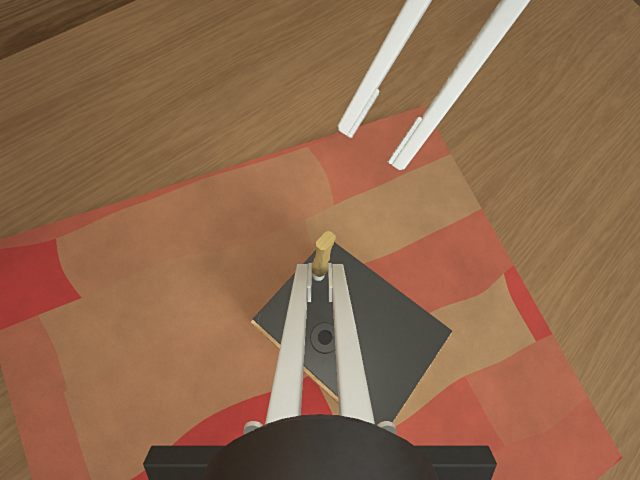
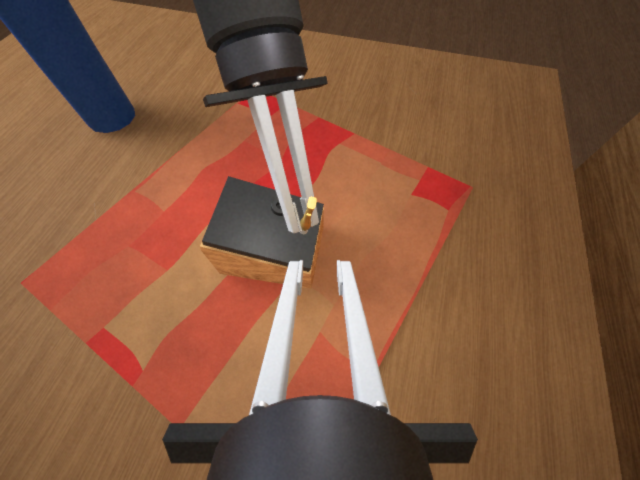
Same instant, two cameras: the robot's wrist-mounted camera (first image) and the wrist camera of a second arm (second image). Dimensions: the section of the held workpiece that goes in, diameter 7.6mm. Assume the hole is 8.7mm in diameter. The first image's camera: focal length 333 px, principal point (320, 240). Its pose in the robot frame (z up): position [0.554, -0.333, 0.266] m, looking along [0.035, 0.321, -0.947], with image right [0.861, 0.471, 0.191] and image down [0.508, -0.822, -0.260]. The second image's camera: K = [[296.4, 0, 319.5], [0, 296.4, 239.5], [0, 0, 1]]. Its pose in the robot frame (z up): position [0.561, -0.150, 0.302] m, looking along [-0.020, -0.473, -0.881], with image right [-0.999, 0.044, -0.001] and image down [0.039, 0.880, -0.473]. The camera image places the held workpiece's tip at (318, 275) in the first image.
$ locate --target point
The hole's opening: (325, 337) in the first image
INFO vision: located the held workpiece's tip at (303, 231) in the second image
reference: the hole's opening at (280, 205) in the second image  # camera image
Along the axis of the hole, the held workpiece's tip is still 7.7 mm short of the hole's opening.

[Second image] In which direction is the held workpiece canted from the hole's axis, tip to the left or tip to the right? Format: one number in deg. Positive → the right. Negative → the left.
3.1
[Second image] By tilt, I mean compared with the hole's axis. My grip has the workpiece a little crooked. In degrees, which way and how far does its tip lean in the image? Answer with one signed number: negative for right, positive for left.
-3.1°
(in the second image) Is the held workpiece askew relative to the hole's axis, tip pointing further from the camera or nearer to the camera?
Further
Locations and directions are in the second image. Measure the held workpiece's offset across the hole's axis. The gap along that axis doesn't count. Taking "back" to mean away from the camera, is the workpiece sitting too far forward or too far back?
too far forward
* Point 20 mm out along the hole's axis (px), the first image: (325, 331)
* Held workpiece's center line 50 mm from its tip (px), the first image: (325, 241)
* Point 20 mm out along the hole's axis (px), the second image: (283, 193)
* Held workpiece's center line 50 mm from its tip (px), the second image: (311, 203)
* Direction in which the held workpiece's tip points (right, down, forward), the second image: [-0.18, 0.39, 0.90]
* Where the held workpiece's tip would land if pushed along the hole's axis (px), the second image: (301, 234)
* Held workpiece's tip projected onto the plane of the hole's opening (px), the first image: (318, 279)
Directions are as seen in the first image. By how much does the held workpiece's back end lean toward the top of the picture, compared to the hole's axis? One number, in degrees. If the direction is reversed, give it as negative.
0.1
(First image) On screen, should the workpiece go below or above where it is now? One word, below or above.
below
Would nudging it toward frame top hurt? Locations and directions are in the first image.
Yes
